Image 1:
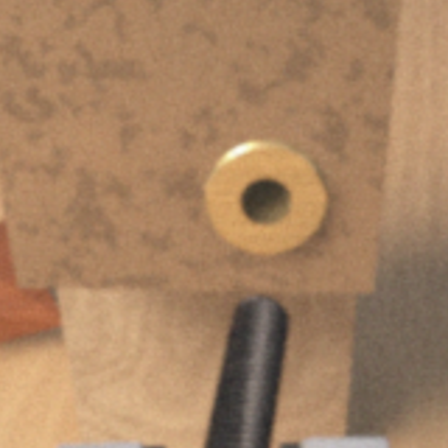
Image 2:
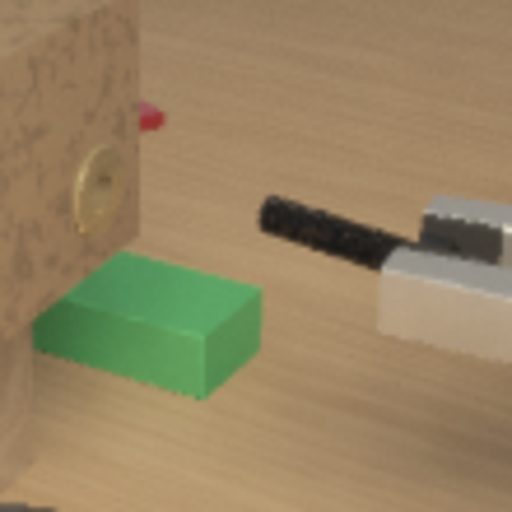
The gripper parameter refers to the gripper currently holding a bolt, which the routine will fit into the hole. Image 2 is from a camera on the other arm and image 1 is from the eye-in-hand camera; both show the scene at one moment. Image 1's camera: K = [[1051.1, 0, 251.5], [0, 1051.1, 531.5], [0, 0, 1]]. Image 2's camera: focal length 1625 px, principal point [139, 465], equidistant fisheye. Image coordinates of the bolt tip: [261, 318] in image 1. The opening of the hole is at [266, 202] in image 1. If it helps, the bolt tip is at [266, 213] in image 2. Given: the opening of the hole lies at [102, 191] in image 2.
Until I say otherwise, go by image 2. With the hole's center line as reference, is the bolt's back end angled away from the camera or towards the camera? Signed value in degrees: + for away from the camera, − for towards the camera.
-4

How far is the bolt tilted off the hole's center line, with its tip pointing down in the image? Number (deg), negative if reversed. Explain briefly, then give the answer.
Tip at [266, 213]
20 mm back along its center line: [360, 244]
If it were straight, that would be at [365, 235]
The difference has a component of 10.1 px down in the image
At about 5.39 px/mm, that's 10.1 / 5.39 = 1.9 mm
Its back end leans asin(1.9 / 20) = 5° that way, so its tip points up in the image
Final answer: -5

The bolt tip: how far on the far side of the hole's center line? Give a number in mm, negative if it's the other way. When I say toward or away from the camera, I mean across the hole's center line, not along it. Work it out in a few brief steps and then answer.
Image 2: tip at [266, 213], hole at [102, 191]
Image 1: tip at [261, 318], hole at [266, 202]
Let g be the gap along the axis, d the offset away from image 2's camera, and s the offset downward in image 2
s ≈ -2.8 mm
In image 2 it looks 31.3 mm out along the axis: 0.89 g + 0.45 d = 31.3
In image 1 it looks -0.3 mm across the axis (right is positive): 0.9 d - 0.43 s = -0.3
Solving: g = 36.0 mm, d = -1.7 mm
Final answer: -1.7
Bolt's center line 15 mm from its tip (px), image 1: [247, 395]
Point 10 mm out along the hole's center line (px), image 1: [265, 235]
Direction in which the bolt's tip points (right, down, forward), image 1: [0.12, -0.76, 0.64]
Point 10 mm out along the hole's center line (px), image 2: [146, 201]
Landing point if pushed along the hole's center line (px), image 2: [101, 177]
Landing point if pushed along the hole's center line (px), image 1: [264, 183]
